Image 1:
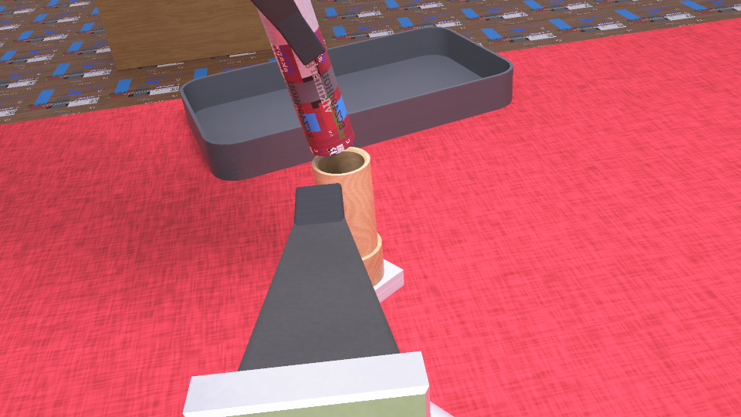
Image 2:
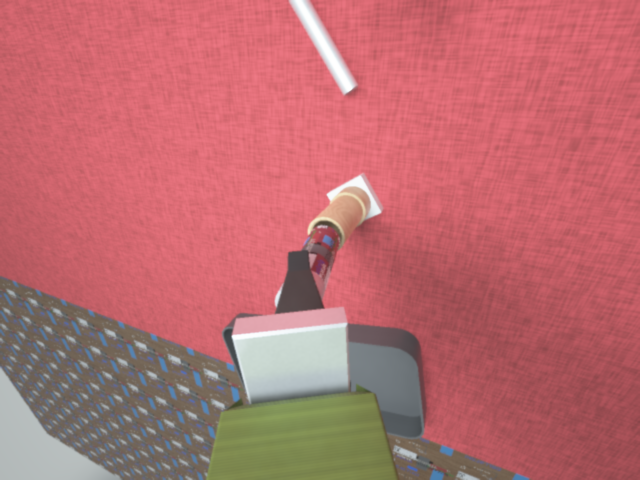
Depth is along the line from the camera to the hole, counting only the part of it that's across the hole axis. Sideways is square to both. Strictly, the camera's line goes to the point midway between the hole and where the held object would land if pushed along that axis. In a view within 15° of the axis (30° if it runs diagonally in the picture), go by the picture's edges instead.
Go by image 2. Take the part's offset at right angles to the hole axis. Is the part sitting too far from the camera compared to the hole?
No

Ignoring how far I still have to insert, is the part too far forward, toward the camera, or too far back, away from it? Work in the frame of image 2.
It's too far forward.

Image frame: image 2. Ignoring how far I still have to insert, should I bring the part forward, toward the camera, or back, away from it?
I should bring it back.

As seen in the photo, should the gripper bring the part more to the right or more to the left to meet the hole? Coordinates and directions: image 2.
It should bring it more to the left.

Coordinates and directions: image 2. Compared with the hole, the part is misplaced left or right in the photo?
Right

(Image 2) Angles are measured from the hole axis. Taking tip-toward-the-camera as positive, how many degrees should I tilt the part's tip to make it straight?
7 degrees

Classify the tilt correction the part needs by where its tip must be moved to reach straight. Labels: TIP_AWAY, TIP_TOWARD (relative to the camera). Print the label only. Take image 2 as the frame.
TIP_TOWARD

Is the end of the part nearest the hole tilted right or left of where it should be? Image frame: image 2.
left

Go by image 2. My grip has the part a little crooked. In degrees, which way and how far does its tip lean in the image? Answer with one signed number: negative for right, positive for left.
8°

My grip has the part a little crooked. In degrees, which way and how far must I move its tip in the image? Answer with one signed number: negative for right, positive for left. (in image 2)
-8°
